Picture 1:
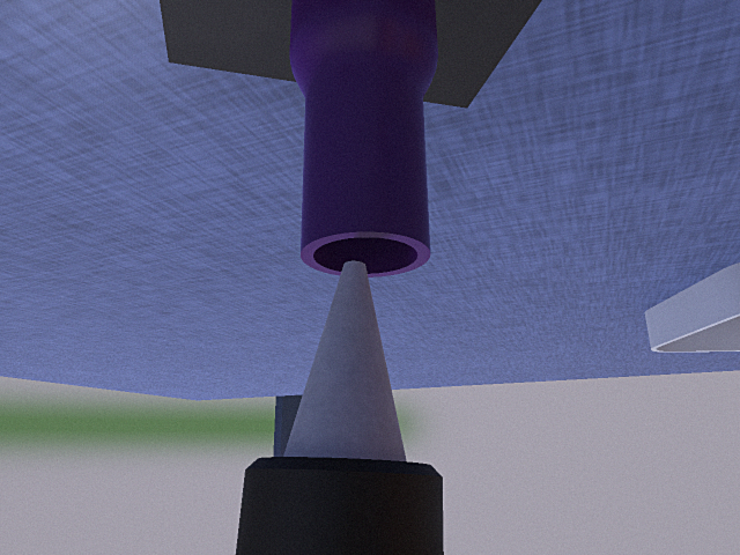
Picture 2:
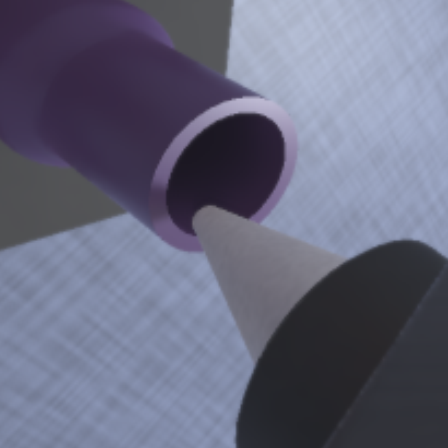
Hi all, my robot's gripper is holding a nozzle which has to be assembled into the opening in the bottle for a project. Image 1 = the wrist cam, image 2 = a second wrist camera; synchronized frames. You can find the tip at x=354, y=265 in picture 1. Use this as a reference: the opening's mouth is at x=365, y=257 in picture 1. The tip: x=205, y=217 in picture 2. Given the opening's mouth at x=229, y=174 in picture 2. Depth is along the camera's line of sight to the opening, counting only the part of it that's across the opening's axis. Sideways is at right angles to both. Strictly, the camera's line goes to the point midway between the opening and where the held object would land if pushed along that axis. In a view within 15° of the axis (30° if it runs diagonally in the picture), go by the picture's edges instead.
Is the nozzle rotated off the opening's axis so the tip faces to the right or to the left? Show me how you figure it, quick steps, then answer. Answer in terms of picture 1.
Tip at x=354, y=265
20 mm back along its center line: x=345, y=460
If it were straight, that would be at x=355, y=461
The difference has a component of 9.7 px to the left
At about 10.51 px/mm, that's 9.7 / 10.51 = 0.9 mm
Its back end leans asin(0.9 / 20) = 3° that way, so its tip points to the right
=> Right

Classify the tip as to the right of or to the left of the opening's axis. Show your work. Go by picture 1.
Tip at x=354, y=265, opening at x=365, y=257
Gap along the axis ≈ 2.4 mm
Pushed straight in, it lands at x=354, y=244
Its miss has a component of 10.8 px to the left
Scale that way ≈ 8.86 px/mm
Offset = 10.8 / 8.86 = 1.2 mm
=> Left

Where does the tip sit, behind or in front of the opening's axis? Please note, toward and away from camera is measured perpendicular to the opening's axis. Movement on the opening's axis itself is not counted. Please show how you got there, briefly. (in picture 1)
Picture 1: tip at x=354, y=265, opening at x=365, y=257
Picture 2: tip at x=205, y=217, opening at x=229, y=174
Let g be the gap along the axis, d the offset away from picture 1's camera, and s the offset to the right in picture 1
s ≈ -1.2 mm
In picture 1 it looks 0.9 mm out along the axis: 0.94 g + 0.35 d = 0.9
In picture 2 it looks 4.0 mm across the axis (down is positive): -0.81 d - 0.58 s = 4.0
Solving: g = 2.5 mm, d = -4.1 mm
=> In front

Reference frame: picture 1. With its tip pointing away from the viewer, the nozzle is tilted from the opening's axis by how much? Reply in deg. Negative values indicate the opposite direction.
3
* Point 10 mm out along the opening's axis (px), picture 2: x=296, y=217
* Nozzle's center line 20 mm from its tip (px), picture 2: x=344, y=348
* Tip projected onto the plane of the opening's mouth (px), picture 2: x=190, y=206
